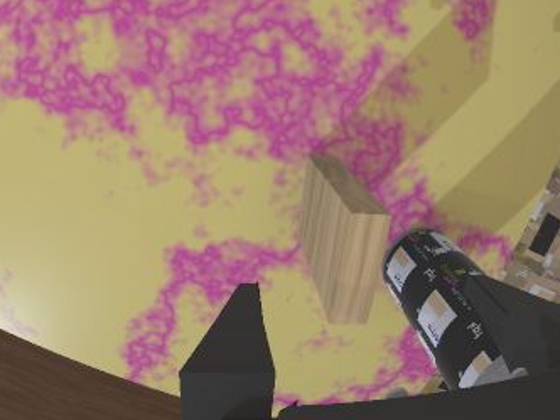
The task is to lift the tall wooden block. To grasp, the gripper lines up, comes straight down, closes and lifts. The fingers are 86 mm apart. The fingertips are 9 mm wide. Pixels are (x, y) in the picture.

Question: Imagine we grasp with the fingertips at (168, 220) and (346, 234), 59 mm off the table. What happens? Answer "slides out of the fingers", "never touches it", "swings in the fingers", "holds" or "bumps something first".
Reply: bumps something first
